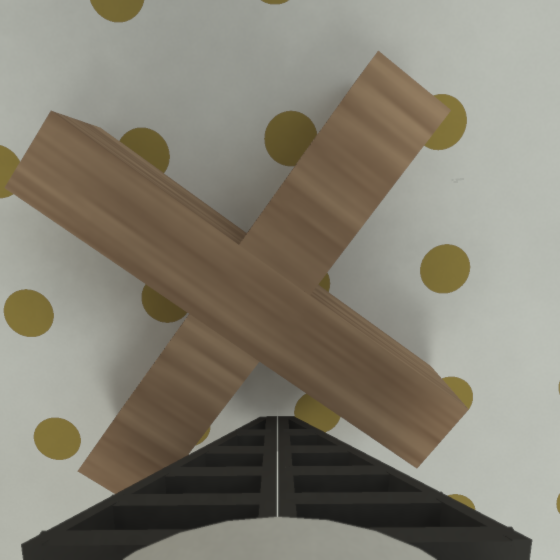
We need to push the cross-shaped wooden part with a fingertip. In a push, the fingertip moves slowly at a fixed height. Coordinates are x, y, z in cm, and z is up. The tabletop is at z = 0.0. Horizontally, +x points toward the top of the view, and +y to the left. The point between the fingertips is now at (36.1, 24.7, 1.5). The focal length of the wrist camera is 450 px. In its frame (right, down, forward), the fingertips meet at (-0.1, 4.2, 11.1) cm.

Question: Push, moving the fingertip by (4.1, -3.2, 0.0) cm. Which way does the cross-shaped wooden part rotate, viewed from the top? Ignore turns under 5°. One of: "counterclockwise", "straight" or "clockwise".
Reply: counterclockwise
